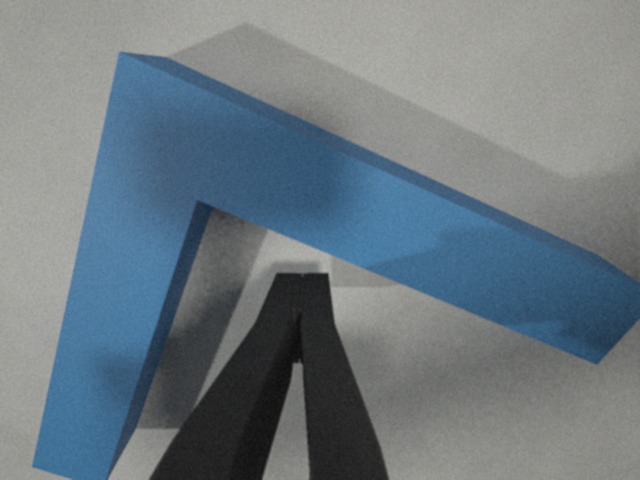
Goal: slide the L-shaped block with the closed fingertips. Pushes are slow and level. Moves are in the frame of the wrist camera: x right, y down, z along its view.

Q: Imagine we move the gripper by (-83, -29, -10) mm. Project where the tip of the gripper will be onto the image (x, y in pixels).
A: (44, 212)

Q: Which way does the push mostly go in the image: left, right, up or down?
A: left

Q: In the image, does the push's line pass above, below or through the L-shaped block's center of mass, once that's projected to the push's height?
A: Through it

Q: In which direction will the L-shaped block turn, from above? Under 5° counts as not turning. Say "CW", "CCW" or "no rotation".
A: no rotation

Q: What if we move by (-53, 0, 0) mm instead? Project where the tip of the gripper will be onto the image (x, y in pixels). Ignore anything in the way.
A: (150, 298)

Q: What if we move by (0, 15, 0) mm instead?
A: (303, 342)

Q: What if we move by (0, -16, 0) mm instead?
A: (303, 251)

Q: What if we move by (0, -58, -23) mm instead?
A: (299, 107)
